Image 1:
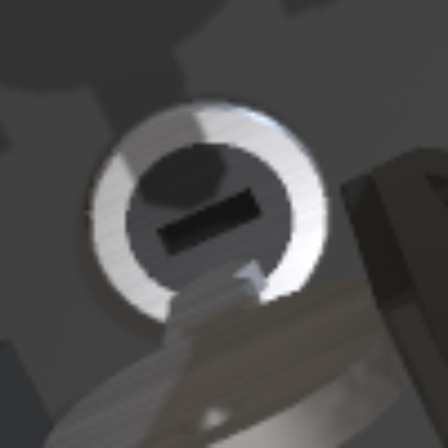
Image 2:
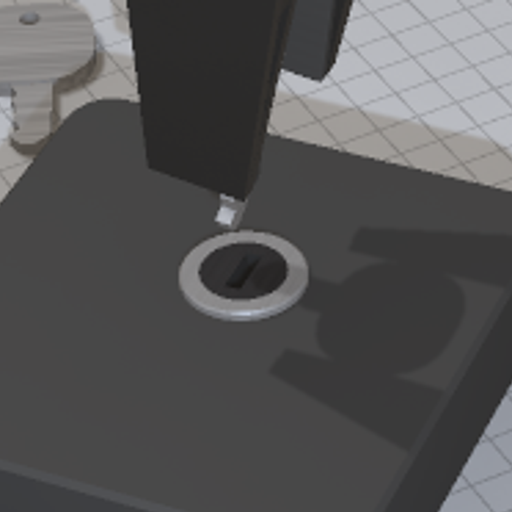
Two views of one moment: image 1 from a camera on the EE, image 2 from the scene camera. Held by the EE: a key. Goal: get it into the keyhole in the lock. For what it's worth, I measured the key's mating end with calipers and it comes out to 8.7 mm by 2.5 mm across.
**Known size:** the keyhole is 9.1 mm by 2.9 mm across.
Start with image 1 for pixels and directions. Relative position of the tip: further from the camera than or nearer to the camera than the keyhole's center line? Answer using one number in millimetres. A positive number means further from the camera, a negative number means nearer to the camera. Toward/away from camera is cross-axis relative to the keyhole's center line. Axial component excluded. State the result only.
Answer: 2

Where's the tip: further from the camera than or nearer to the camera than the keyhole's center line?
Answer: further

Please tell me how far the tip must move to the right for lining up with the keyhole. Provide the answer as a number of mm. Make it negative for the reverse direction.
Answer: -1

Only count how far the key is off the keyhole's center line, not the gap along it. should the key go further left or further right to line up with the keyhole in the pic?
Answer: further left

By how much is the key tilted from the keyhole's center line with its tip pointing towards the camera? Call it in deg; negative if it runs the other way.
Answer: -8.0

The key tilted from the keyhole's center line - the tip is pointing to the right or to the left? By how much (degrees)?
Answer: 2.1° right
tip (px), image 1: (224, 281)
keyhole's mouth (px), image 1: (209, 222)
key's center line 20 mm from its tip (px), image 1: (223, 353)
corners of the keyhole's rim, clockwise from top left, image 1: (155, 229), (250, 187), (263, 215), (169, 257)
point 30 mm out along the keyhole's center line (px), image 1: (227, 371)
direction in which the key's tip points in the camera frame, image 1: [0.05, -0.23, 0.97]
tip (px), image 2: (229, 224)
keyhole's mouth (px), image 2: (243, 271)
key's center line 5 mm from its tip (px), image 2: (232, 200)
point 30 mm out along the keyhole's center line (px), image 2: (235, 120)
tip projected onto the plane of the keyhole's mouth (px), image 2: (232, 268)
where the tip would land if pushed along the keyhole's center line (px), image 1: (218, 241)
